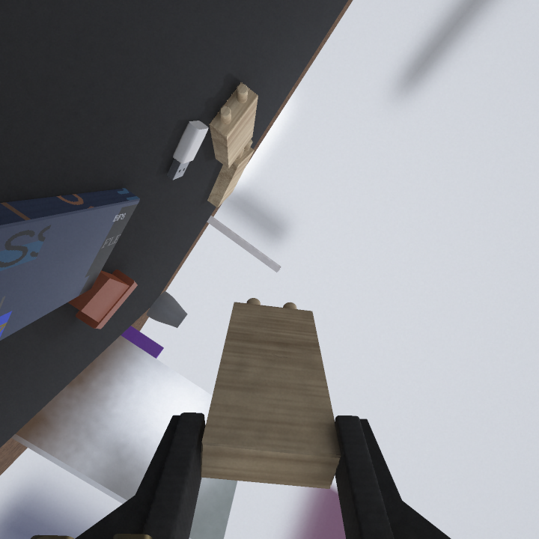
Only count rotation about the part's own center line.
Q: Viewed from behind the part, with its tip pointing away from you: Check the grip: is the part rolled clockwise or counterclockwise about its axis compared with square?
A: clockwise
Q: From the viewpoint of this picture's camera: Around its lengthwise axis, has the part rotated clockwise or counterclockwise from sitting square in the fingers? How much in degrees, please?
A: clockwise, 7°
